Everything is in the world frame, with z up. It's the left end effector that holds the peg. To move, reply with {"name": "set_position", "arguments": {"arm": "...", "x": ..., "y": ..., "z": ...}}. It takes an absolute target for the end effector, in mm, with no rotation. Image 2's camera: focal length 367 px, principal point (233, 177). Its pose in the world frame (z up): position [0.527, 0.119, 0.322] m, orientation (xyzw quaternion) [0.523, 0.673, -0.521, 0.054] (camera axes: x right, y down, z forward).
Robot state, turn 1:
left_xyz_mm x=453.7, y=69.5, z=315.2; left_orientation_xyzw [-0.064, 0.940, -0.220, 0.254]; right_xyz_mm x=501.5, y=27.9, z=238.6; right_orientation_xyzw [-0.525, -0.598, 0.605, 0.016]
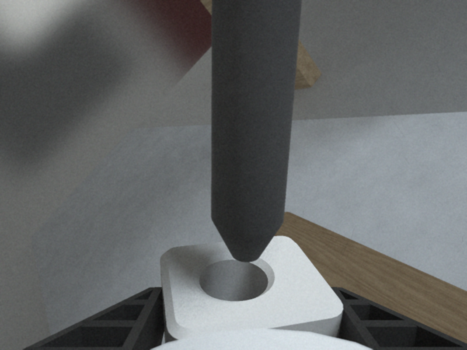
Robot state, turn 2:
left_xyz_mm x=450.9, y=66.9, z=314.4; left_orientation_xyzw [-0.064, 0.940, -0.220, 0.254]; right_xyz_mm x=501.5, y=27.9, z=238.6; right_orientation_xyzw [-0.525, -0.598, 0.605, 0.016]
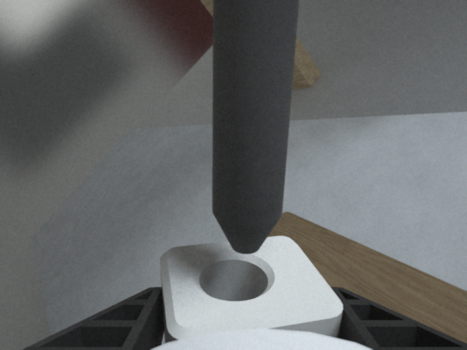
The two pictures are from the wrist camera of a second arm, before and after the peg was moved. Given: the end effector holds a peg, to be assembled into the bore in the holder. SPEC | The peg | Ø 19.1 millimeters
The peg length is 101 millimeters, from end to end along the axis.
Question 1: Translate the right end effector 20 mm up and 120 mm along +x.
{"name": "set_position", "arguments": {"arm": "right", "x": 621.5, "y": 27.9, "z": 258.6}}
